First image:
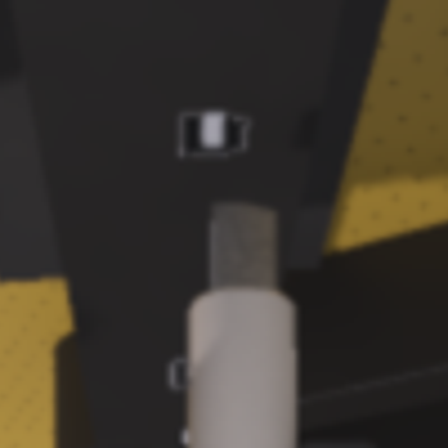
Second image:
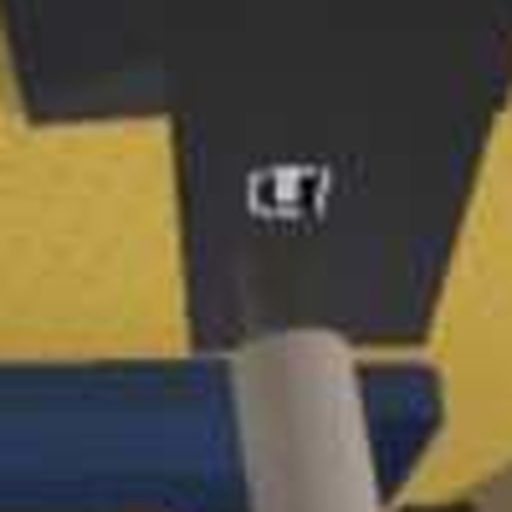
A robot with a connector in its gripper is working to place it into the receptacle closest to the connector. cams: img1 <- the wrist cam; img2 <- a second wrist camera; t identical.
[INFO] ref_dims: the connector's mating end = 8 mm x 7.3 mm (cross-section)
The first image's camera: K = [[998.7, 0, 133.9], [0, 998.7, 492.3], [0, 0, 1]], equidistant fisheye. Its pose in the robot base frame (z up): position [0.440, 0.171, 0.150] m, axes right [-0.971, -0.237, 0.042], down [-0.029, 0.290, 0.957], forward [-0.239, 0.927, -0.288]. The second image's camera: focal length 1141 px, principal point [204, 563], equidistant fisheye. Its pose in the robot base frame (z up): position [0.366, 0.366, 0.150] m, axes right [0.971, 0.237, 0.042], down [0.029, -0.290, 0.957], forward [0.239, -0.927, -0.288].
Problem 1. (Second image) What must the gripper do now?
Swing the connector's rear end 5 deg to the left, pivoting on its tip. Shift the connector 2 mm to the right and 3 mm further from the camera. Then push it straight in.
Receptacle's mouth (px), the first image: [213, 135]
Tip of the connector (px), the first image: [242, 219]
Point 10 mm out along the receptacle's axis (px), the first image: [220, 201]
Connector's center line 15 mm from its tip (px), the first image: [242, 332]
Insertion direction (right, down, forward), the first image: [-0.04, -0.96, 0.29]
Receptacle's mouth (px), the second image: [287, 192]
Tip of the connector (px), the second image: [271, 260]
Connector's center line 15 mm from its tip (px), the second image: [293, 382]
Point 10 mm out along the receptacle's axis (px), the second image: [294, 265]
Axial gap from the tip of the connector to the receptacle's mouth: 11 mm
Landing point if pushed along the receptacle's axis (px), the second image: [264, 178]
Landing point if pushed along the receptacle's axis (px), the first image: [233, 147]
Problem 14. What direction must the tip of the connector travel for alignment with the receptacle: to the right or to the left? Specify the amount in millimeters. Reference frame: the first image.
Left, 2 mm
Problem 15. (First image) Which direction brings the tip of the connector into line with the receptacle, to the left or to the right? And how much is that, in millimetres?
Left, 2 mm
